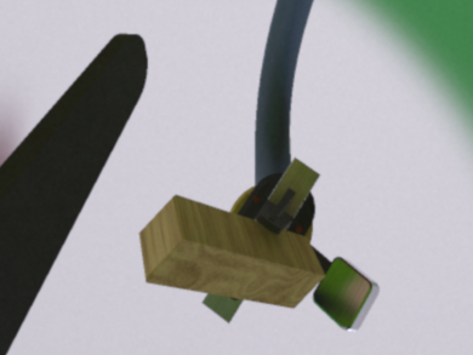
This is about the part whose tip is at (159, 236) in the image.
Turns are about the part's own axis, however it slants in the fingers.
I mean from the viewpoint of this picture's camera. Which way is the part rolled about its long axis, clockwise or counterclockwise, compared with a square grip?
Clockwise
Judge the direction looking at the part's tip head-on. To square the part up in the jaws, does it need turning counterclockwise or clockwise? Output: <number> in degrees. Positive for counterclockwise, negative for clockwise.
21.2
